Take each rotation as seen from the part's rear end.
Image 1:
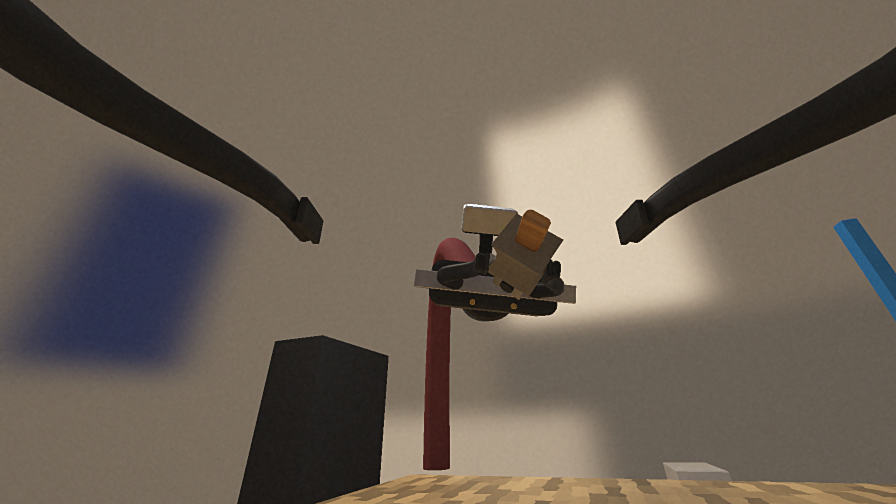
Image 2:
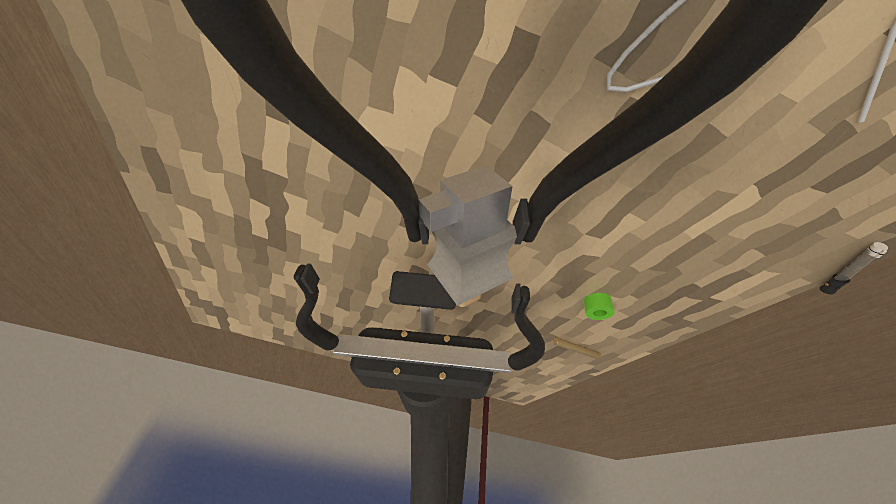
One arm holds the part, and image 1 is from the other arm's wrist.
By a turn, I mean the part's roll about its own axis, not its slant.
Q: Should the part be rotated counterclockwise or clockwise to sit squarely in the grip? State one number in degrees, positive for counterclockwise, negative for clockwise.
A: -30.7
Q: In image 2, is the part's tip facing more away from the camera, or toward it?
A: Away
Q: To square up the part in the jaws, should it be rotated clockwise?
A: Yes
